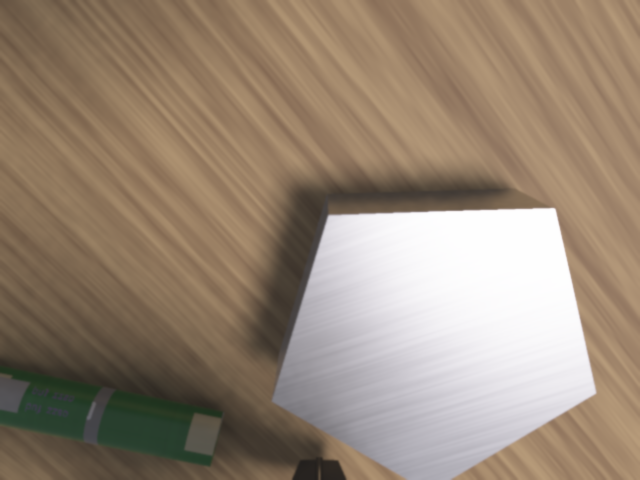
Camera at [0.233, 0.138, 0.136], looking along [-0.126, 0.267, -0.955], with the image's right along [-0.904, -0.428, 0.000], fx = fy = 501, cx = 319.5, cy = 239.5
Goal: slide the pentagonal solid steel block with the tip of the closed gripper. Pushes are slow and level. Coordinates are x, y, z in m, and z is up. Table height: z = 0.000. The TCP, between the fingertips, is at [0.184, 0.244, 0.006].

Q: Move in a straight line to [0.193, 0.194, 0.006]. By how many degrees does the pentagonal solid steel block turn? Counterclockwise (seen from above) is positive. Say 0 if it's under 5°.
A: -13
